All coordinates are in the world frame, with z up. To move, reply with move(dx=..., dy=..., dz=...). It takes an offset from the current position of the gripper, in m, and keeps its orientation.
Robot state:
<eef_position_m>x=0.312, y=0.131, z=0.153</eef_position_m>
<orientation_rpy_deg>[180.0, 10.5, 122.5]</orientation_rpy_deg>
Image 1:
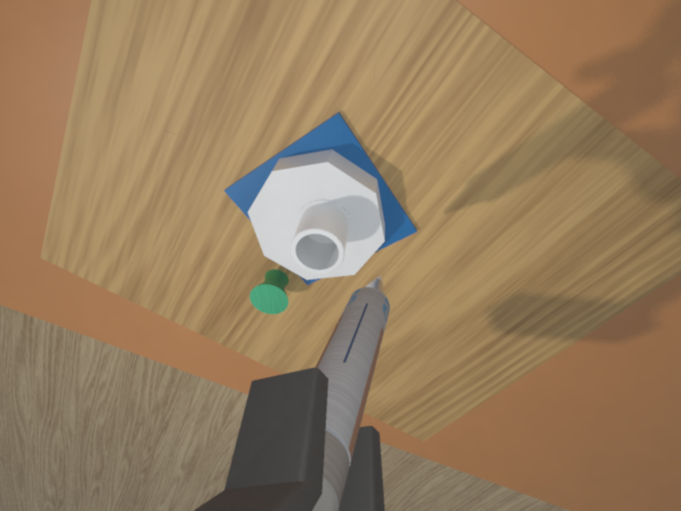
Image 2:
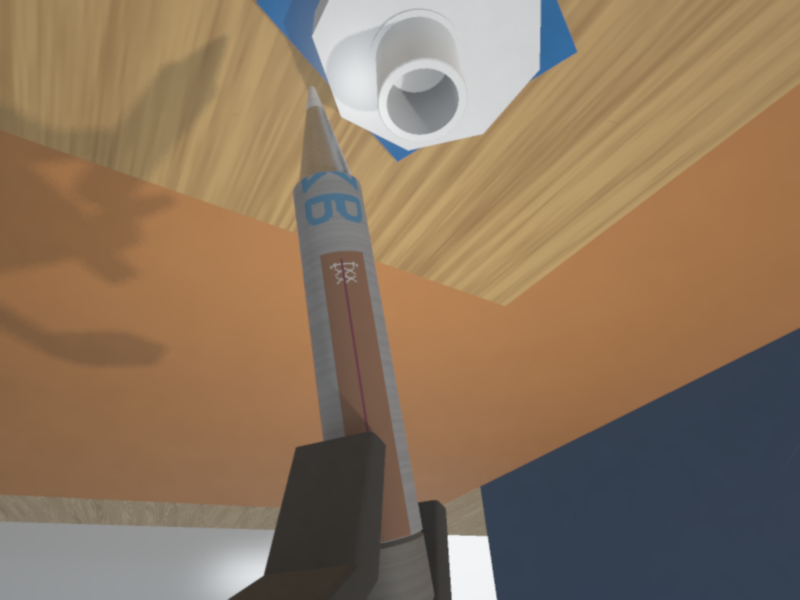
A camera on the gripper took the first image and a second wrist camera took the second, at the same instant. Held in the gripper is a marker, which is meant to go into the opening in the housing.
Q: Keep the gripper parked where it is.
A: move(dx=0.000, dy=0.000, dz=0.000)
